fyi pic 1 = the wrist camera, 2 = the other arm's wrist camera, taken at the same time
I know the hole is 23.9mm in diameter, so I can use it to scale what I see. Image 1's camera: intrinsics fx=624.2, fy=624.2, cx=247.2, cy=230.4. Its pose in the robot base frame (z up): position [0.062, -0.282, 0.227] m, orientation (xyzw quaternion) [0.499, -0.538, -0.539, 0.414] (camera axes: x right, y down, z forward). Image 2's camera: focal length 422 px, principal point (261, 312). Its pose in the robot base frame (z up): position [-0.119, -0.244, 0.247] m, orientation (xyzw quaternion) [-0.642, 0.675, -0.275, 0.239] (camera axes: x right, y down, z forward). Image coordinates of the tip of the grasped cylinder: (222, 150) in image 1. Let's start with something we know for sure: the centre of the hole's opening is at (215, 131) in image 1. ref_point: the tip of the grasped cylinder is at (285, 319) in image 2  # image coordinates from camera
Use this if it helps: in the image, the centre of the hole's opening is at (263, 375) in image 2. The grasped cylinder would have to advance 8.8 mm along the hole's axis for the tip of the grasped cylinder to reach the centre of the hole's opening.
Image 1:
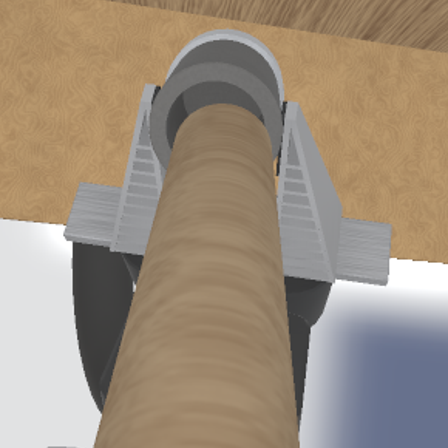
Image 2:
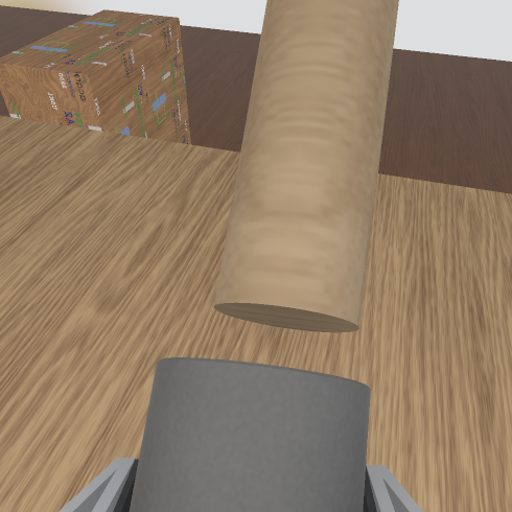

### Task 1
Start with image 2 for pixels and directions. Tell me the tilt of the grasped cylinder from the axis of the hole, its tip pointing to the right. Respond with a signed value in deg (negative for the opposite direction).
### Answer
-2
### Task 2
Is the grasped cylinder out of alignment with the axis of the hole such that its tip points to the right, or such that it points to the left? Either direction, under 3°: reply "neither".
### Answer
neither
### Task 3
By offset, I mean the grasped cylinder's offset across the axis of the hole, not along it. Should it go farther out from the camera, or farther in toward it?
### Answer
Farther out from the camera, 2.0 mm.
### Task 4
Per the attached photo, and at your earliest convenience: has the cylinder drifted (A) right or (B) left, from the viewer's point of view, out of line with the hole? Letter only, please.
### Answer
A
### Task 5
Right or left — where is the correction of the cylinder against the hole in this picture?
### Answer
Left
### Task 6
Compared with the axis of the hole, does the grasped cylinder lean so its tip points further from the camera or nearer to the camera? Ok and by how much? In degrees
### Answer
5° further
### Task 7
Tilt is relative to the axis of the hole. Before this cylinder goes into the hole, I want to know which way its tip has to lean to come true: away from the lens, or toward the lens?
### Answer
Toward the lens
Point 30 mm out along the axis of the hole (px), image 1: (205, 173)
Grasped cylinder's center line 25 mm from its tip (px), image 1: (218, 200)
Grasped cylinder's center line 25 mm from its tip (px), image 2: (307, 168)
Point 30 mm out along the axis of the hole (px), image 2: (285, 199)
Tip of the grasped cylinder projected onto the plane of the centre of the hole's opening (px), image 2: (278, 376)
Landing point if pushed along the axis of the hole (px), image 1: (224, 139)
